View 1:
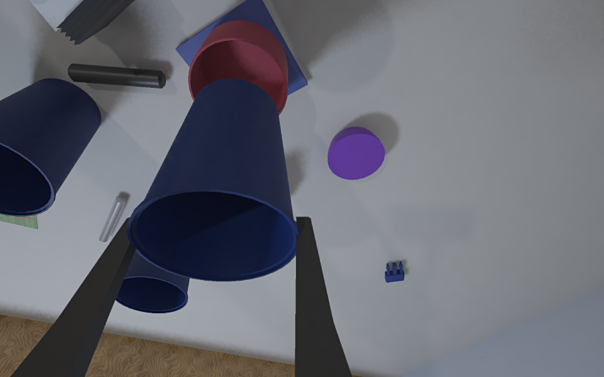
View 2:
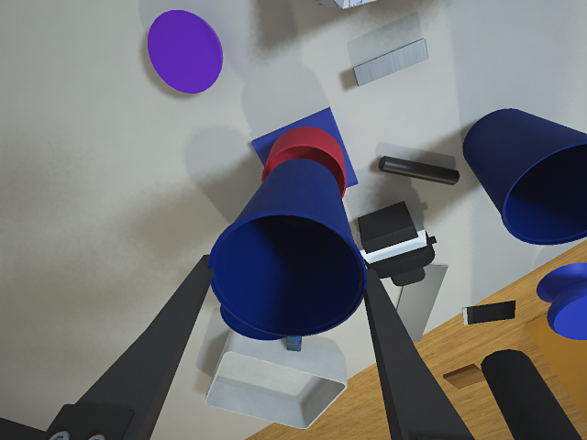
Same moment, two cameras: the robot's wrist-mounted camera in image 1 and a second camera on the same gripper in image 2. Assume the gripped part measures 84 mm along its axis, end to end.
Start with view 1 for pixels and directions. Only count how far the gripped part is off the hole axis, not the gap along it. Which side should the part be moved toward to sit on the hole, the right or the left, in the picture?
left
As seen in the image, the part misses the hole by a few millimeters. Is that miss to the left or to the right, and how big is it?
To the right, 2.7 mm
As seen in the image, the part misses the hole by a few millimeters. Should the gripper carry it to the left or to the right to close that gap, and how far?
To the left, 2.7 mm
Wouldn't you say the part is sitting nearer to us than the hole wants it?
No
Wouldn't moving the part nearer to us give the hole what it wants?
Yes
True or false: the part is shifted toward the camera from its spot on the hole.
False
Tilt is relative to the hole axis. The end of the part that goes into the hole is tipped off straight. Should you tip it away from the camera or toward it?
away
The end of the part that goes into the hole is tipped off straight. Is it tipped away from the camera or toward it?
toward
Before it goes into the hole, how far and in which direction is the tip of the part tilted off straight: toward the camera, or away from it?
5° toward the camera
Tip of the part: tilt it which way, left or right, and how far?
3° to the right
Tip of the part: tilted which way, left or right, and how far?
3° to the left
